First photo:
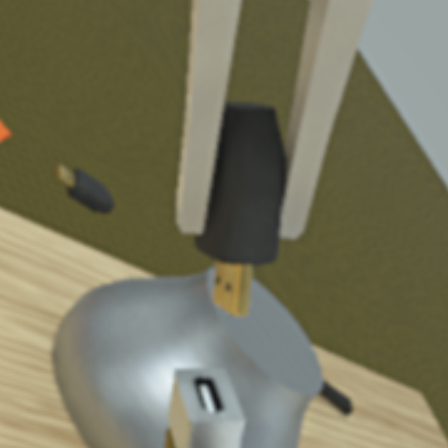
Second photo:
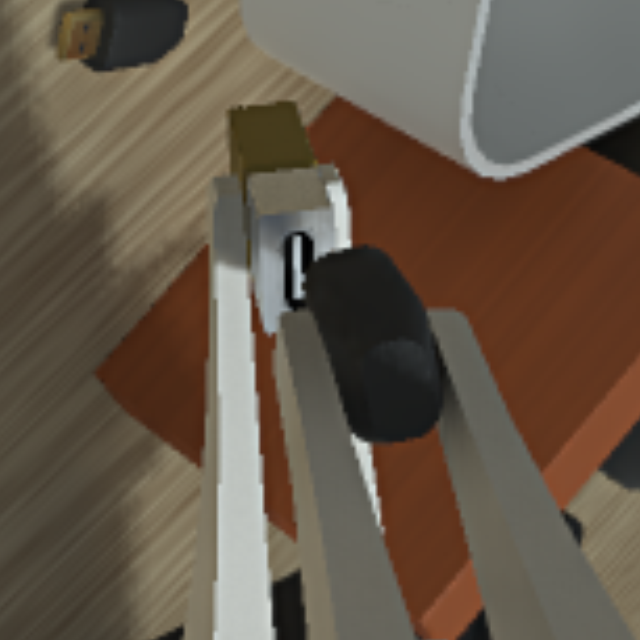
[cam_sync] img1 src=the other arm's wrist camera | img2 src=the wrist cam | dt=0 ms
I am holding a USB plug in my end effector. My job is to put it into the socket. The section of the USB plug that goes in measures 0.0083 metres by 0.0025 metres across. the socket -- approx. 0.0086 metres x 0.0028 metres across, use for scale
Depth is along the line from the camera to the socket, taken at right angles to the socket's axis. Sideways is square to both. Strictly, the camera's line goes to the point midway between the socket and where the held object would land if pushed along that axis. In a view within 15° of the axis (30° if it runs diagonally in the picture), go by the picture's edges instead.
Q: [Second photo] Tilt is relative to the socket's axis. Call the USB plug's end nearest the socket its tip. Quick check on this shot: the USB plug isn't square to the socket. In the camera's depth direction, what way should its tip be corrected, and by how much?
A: Toward the camera, 14°
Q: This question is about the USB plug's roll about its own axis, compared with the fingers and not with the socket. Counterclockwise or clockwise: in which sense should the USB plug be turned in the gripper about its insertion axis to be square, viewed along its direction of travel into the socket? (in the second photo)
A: Clockwise
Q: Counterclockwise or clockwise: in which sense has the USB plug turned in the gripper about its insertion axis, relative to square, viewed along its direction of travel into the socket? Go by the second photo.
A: Counterclockwise
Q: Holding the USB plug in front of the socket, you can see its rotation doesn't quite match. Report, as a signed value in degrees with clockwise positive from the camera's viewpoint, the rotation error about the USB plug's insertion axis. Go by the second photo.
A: -7 degrees
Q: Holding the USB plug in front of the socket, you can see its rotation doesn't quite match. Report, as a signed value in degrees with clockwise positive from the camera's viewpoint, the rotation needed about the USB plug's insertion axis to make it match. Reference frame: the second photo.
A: +7 degrees
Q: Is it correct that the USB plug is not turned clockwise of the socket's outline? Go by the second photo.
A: Yes
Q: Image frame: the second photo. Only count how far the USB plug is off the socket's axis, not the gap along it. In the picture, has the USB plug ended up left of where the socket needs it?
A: No
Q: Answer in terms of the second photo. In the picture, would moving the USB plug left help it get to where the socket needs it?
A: Yes
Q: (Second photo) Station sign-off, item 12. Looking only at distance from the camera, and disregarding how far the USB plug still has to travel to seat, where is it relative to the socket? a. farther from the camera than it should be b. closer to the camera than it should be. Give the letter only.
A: b
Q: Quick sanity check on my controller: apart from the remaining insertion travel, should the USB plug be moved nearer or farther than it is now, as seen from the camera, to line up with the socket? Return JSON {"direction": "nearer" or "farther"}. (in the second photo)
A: {"direction": "farther"}
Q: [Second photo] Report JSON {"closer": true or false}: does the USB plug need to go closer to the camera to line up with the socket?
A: {"closer": false}
